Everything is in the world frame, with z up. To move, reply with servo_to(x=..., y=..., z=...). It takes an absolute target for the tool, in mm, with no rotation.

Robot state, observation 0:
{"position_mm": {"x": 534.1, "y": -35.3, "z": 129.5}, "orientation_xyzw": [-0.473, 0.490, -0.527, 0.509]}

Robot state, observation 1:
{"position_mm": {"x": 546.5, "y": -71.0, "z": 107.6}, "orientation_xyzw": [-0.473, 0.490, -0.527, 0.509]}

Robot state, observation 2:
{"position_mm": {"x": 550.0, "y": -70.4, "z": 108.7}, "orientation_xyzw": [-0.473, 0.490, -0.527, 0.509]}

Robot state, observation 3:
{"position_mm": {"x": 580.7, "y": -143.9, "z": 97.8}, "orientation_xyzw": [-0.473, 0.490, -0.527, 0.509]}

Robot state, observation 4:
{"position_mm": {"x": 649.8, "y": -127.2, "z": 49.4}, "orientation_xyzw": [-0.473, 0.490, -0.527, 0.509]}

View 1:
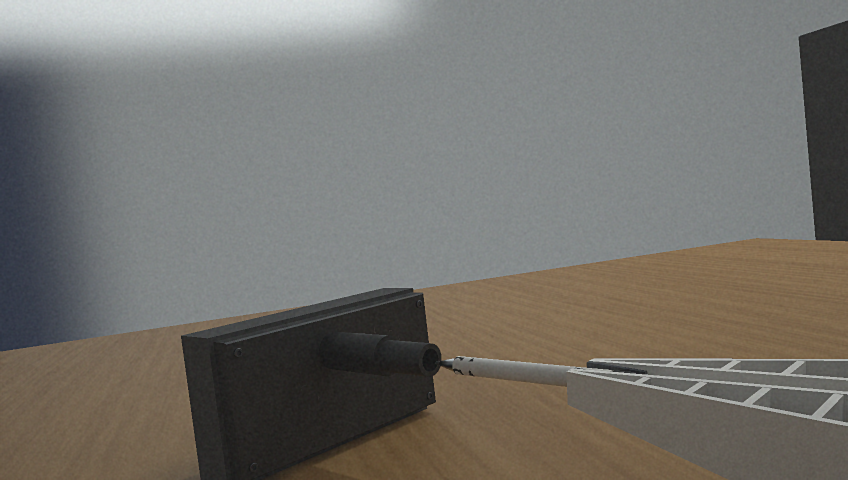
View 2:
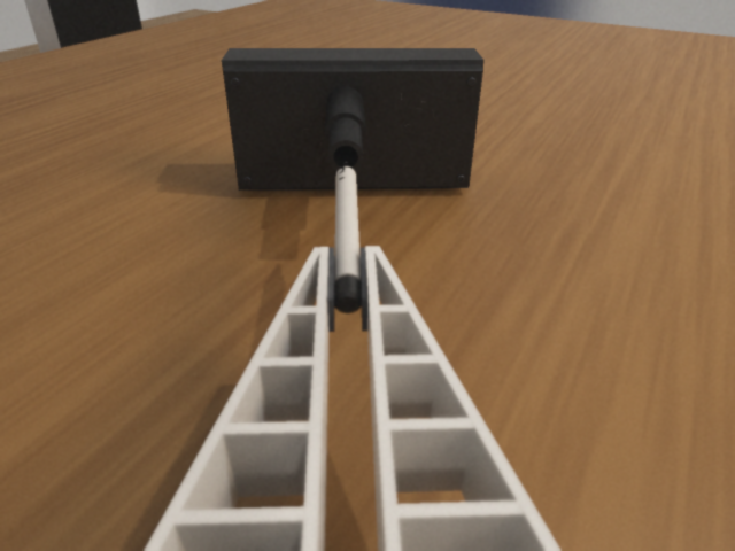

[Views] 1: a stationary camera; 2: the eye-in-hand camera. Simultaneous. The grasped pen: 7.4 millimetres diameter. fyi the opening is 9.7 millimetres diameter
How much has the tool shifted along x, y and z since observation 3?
{"x": 69.1, "y": 16.7, "z": -48.4}
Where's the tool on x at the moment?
649.8
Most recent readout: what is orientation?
[-0.473, 0.490, -0.527, 0.509]
